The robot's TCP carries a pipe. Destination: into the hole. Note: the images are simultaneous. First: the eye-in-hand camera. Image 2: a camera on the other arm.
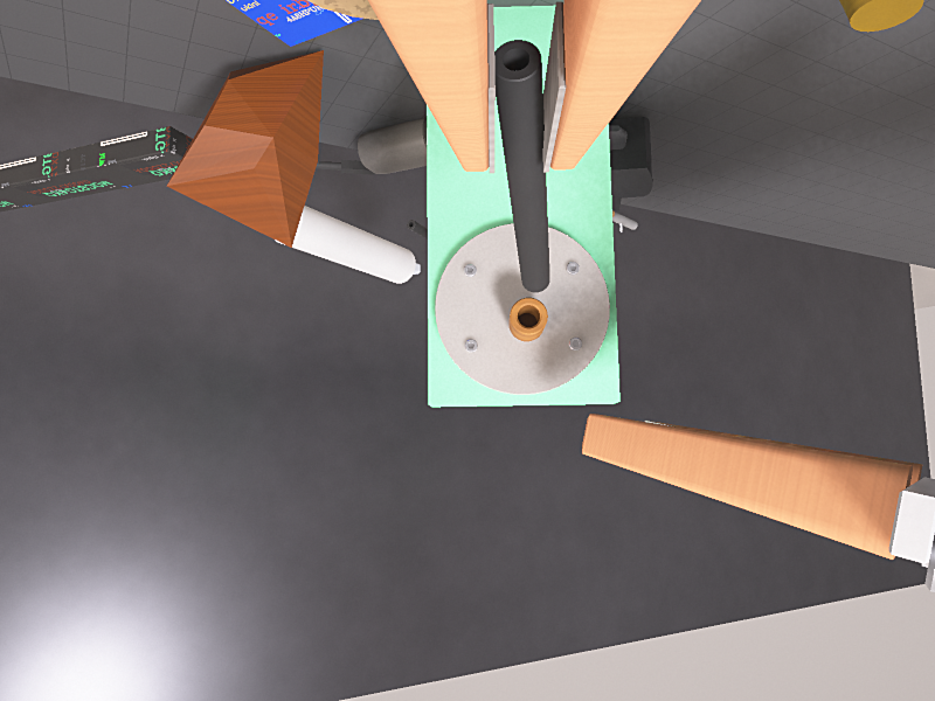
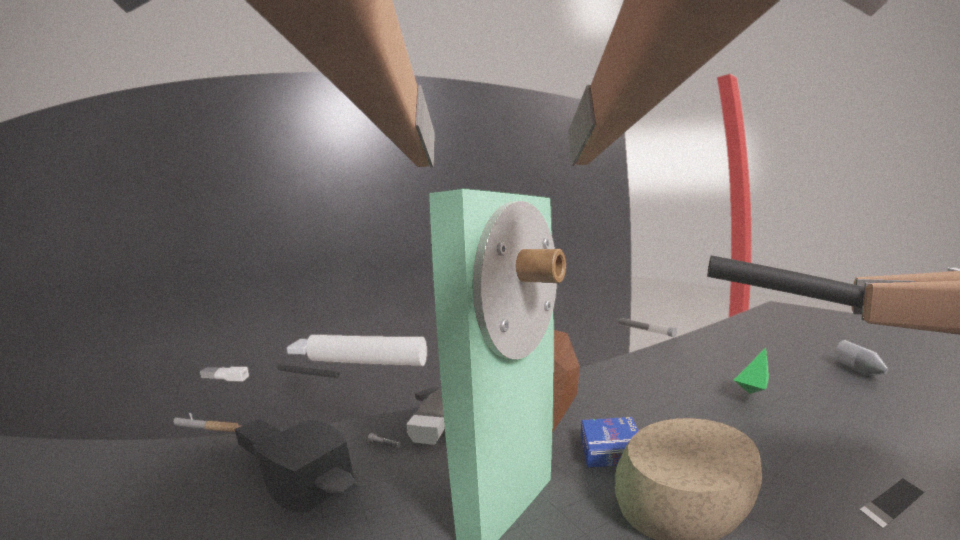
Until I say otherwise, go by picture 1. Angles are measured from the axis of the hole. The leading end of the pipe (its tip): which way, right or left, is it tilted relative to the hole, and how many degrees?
Right, 5°

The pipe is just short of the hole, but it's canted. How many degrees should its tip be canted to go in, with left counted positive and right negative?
+5°

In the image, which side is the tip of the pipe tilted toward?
Right

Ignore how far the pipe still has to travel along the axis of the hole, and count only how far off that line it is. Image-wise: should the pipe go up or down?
Up

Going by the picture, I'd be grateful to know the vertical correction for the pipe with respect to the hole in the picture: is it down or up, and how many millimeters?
Up, 1 mm

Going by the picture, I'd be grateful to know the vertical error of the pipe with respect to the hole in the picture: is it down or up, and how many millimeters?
Down, 1 mm

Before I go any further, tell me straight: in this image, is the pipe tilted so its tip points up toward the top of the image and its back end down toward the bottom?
No

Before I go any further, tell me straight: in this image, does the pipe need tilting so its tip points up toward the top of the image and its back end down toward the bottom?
Yes

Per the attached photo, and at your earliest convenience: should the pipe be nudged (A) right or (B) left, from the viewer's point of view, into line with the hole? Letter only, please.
A
